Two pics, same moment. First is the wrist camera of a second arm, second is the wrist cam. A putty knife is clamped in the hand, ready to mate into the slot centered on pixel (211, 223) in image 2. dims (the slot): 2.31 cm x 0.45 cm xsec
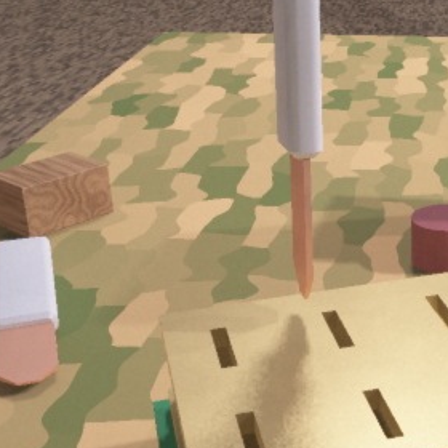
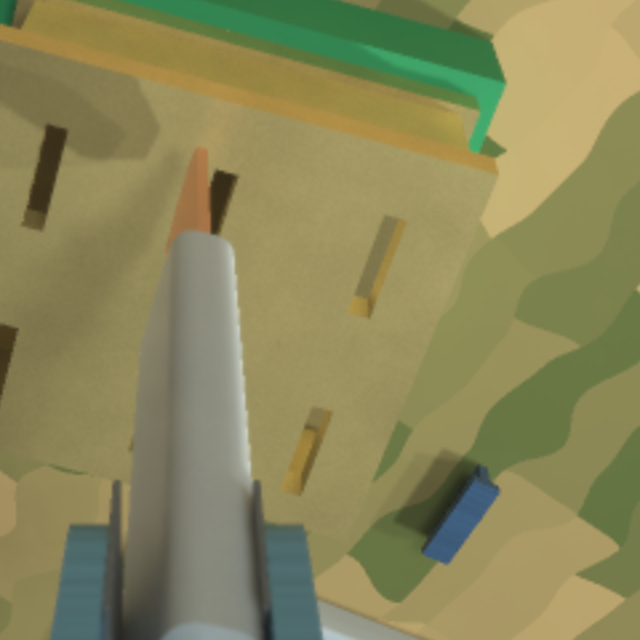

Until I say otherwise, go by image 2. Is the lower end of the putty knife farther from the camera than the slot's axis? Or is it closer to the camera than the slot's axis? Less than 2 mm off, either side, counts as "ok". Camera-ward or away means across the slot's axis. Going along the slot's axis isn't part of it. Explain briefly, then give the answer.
Image 2: tip at (186, 182), slot at (211, 223)
Image 1: tip at (303, 295), slot at (337, 328)
Let g be the gap along the axis, d the offset away from image 2's camera, and s the offset to the right in image 2
s ≈ -5.6 mm
In image 2 it looks -6.7 mm out along the axis: 0.53 g + 0.85 d + 0.02 s = -6.7
In image 1 it looks 10.4 mm out along the axis: 0.88 g - 0.45 d + 0.17 s = 10.4
Solving: g = 6.8 mm, d = -12.0 mm
=> closer
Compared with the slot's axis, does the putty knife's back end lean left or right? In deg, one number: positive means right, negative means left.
4
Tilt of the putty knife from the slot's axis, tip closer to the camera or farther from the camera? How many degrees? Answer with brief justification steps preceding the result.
If it were straight, the putty knife would be seen about 30° from end-on
It's seen about 23° from end-on
Its back end leans 30 - 23 = 7° closer to the camera, so its tip points farther from the camera
=> farther, 7°
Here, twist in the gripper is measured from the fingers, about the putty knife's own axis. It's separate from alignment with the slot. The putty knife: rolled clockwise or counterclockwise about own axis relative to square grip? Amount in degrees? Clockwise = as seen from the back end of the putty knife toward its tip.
clockwise, 15°
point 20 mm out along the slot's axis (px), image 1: (335, 266)
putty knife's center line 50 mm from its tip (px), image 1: (298, 127)
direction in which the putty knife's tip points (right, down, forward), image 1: [-0.02, 0.96, 0.27]
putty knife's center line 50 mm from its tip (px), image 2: (186, 320)
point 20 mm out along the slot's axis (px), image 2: (203, 283)
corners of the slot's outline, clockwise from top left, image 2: (215, 169), (238, 175), (206, 275), (184, 269)
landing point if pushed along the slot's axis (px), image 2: (189, 164)
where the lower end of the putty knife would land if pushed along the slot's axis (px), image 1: (304, 315)
